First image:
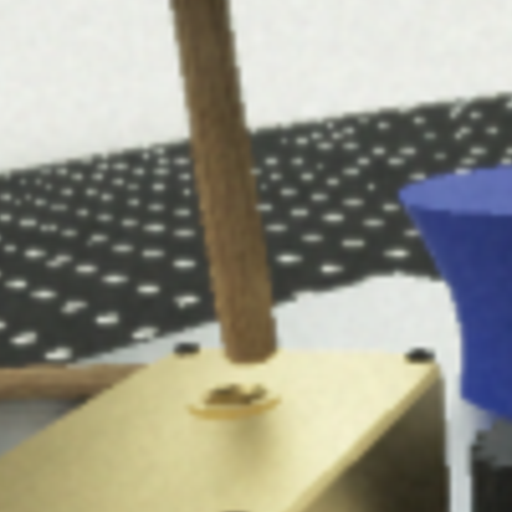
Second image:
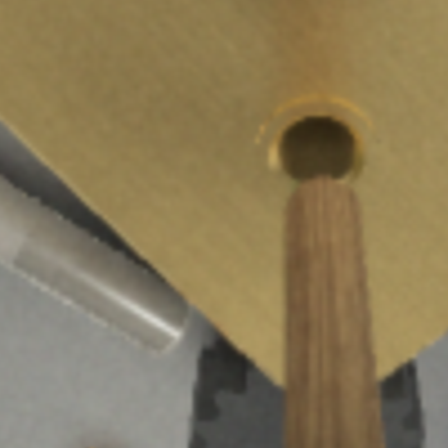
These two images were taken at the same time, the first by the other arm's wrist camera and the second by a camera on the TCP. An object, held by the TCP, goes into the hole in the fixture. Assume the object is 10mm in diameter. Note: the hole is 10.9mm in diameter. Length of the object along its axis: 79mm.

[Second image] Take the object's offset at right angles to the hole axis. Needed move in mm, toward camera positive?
5 mm

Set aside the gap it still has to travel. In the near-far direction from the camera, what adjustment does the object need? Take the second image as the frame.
Move it nearer the camera.

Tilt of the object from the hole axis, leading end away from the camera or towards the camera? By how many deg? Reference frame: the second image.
away, 2 degrees
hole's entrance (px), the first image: (233, 395)
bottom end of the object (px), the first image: (252, 359)
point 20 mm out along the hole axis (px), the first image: (220, 285)
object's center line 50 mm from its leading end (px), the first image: (211, 80)
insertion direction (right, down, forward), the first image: [0.10, 0.92, 0.38]
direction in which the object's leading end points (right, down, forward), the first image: [0.14, 0.91, 0.39]
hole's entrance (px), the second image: (317, 155)
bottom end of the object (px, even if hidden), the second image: (322, 206)
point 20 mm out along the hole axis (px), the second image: (321, 235)
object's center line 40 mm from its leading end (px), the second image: (331, 388)
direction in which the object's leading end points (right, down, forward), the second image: [-0.01, -0.31, 0.95]
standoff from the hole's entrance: 6 mm
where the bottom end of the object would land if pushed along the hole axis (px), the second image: (321, 185)
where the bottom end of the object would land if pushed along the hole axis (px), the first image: (255, 388)

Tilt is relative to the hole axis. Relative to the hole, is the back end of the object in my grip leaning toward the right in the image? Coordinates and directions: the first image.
No
